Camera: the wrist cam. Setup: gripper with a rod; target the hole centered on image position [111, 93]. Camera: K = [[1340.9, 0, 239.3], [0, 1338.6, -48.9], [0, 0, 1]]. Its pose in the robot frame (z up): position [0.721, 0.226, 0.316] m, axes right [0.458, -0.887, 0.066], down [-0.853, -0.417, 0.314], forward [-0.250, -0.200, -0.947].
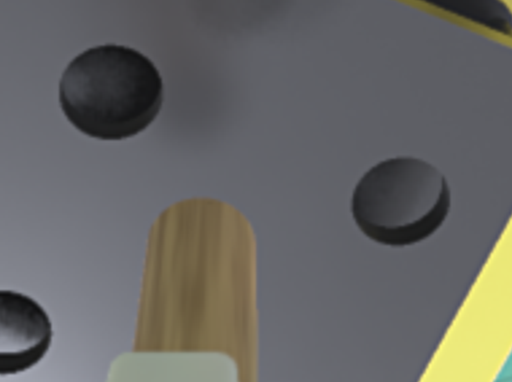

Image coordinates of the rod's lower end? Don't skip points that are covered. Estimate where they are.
[201, 241]

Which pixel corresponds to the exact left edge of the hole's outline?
[58, 94]

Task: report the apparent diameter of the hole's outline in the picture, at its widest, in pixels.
105 px

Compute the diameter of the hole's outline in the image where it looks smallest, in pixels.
95 px

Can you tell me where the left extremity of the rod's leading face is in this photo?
[157, 240]

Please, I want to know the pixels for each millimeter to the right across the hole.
6.7

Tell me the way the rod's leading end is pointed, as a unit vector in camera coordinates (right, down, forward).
[0.00, -0.30, 0.95]

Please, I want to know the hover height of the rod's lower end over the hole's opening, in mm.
21.5 mm

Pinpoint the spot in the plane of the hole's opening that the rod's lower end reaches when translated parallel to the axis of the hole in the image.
[196, 168]

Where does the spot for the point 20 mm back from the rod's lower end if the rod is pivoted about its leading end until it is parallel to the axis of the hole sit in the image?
[208, 324]

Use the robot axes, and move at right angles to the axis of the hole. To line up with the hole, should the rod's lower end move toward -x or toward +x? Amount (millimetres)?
+x, 5.8 mm

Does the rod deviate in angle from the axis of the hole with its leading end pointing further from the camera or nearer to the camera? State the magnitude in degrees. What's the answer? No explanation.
further, 1 degree

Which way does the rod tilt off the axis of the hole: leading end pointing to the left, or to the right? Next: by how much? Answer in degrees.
right, 4 degrees

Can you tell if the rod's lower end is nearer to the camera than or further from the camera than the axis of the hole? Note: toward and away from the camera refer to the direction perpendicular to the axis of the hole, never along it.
further

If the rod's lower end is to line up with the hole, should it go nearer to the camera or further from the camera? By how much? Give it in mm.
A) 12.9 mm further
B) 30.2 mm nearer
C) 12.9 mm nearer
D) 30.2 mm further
C

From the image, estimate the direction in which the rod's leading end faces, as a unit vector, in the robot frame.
[0.02, -0.07, -1.00]

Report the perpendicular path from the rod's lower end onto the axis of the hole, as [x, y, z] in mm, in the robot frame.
[5.8, 17.1, 0.0]

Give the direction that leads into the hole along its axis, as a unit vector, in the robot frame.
[0.00, 0.00, -1.00]
